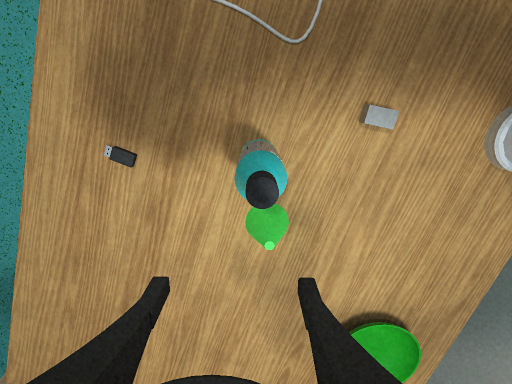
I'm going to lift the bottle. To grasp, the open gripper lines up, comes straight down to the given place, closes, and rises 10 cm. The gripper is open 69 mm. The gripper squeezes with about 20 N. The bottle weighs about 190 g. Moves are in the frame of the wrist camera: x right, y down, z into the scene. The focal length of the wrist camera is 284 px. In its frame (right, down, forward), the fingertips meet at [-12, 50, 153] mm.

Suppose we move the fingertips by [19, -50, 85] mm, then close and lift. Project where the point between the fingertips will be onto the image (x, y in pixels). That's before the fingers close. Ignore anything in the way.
[264, 191]

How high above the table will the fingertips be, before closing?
152 mm

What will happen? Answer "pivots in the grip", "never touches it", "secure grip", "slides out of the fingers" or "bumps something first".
secure grip

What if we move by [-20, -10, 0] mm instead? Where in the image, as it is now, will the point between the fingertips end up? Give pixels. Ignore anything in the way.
[197, 265]

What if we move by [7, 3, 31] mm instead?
[248, 273]
